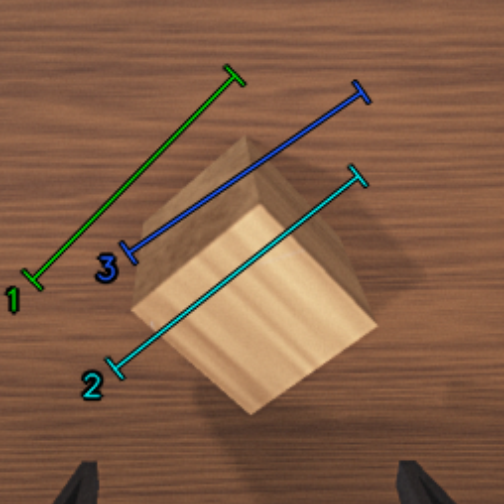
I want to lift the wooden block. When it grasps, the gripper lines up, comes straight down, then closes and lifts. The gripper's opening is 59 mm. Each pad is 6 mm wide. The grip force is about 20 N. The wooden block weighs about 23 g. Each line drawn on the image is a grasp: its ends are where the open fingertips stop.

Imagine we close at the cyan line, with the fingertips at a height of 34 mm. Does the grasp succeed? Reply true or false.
true
